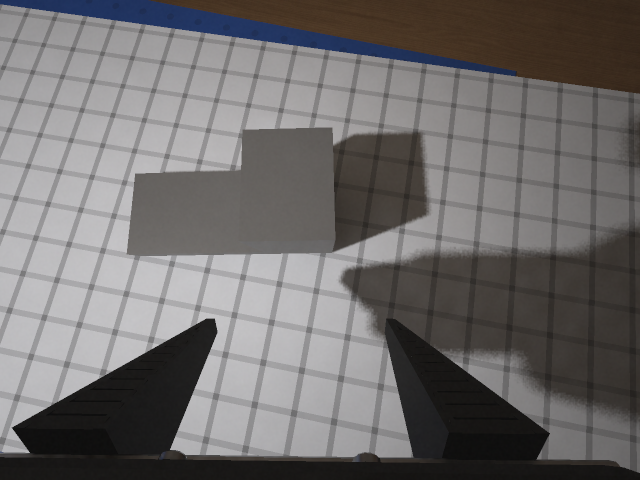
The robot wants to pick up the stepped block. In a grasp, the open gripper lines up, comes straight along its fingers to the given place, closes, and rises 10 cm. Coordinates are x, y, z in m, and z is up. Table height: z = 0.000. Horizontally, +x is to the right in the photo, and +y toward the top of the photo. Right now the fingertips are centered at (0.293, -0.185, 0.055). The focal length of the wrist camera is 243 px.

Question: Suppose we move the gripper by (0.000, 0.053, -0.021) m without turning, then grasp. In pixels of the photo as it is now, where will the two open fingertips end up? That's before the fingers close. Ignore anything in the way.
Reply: (241, 210) and (372, 209)

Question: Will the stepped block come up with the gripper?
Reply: Yes.

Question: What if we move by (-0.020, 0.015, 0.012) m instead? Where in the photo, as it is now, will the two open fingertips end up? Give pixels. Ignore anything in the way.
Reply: (148, 288) and (334, 288)

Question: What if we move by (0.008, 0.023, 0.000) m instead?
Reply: (238, 267) and (402, 267)

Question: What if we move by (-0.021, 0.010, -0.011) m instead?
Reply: (182, 297) and (331, 297)

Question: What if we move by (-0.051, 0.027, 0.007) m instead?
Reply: (83, 256) and (253, 255)

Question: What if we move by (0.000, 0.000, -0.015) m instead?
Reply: (230, 319) and (377, 319)

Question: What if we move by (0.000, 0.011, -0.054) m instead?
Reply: (255, 289) and (363, 289)

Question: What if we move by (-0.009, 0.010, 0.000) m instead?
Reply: (194, 300) and (360, 300)
